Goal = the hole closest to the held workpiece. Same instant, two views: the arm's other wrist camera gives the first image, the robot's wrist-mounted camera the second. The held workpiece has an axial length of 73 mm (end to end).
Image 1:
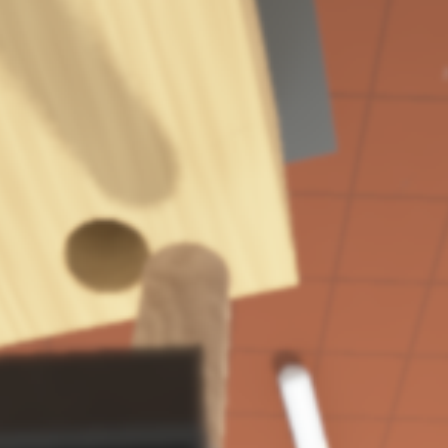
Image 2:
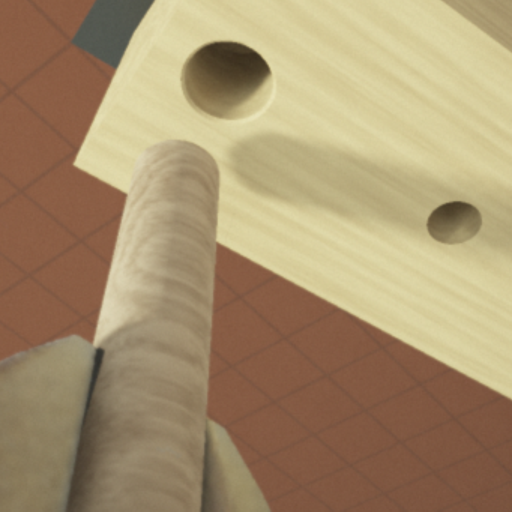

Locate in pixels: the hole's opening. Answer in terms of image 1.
(106, 257)
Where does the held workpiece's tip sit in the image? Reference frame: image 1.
(187, 272)
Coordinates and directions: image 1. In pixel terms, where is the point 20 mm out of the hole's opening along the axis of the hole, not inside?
(99, 340)
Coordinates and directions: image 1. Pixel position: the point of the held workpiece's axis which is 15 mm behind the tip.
(181, 335)
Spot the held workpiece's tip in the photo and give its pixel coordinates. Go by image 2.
(177, 169)
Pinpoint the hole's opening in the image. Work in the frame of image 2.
(228, 83)
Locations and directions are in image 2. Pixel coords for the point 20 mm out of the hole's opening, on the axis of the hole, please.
(214, 153)
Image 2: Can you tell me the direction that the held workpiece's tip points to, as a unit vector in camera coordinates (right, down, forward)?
[-0.07, -0.55, 0.83]
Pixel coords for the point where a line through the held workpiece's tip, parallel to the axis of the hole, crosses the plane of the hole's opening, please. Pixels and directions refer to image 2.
(185, 141)
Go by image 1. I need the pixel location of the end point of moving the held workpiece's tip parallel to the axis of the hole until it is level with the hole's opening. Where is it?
(187, 239)
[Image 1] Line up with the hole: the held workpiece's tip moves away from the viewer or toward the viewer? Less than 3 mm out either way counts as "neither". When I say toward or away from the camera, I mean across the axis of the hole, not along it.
away
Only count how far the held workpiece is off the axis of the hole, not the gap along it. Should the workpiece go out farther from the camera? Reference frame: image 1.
Yes
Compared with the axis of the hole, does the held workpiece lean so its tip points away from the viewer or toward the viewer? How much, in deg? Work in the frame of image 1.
away, 2°
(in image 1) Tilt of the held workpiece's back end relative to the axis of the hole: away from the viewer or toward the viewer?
toward
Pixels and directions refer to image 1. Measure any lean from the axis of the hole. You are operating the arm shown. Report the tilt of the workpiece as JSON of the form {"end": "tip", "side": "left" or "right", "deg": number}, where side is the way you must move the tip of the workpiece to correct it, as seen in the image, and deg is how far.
{"end": "tip", "side": "left", "deg": 4}
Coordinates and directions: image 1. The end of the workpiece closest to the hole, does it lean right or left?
It leans right.
